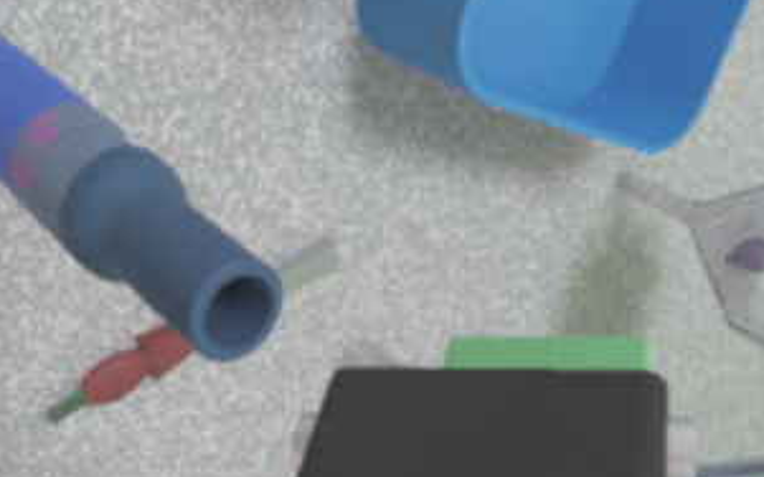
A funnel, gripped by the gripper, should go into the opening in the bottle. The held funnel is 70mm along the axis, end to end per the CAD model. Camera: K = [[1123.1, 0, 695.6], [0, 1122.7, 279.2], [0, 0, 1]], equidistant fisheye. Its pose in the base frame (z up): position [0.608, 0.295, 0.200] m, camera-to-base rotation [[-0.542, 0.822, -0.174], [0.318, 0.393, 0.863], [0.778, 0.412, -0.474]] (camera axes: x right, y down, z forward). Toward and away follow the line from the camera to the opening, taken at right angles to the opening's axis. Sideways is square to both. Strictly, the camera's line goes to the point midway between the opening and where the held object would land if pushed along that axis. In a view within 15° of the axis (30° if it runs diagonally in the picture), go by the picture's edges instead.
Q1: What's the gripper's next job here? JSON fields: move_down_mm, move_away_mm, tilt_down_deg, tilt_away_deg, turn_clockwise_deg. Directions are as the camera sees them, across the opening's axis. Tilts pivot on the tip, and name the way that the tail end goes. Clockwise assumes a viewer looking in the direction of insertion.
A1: {"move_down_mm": 3.6, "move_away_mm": -2.1, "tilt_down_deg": 0, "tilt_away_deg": -1, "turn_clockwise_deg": 0}

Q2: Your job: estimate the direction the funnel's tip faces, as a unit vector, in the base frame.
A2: [-0.01, -0.01, -1.00]

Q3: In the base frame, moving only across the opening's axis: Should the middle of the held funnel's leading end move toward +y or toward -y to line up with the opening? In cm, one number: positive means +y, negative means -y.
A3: -0.24

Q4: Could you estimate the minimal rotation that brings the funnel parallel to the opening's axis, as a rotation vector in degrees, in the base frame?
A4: [1, 0, 0]

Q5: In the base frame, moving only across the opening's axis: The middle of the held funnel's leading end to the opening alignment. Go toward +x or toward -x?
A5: +x

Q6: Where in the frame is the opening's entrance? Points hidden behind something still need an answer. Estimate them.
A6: (238, 313)

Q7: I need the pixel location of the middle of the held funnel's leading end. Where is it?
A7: (355, 364)

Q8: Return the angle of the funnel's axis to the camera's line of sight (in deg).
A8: 50°

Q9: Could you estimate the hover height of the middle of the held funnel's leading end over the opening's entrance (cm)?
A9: 1.69 cm

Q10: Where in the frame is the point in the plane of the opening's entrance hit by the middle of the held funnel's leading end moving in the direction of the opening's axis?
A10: (267, 296)
